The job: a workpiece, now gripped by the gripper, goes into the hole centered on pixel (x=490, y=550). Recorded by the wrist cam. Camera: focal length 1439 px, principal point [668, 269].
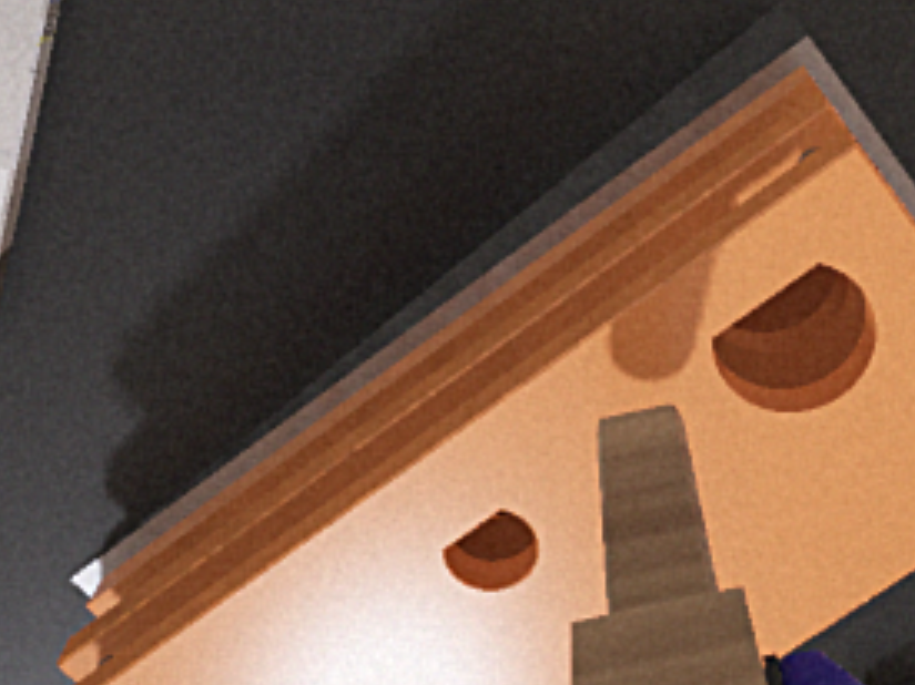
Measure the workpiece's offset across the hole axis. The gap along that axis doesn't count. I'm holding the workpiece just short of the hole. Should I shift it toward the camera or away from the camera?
I should shift it away from the camera.

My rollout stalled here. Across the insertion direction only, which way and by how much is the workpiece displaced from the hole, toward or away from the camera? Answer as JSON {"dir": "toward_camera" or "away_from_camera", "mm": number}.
{"dir": "toward_camera", "mm": 18.8}

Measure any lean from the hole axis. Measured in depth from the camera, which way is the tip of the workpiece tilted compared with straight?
Away from the camera

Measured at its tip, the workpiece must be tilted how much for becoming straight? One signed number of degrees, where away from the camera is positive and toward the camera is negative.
-3°

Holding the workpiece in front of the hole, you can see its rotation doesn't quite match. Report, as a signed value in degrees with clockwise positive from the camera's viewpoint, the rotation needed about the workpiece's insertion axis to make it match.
-26 degrees

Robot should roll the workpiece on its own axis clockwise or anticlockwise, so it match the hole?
anticlockwise

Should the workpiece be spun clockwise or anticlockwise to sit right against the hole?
anticlockwise

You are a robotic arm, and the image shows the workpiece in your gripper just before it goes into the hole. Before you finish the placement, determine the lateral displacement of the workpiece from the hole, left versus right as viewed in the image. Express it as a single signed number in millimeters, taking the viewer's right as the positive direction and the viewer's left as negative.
+16.7 mm

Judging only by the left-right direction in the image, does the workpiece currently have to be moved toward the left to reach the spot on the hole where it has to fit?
Yes
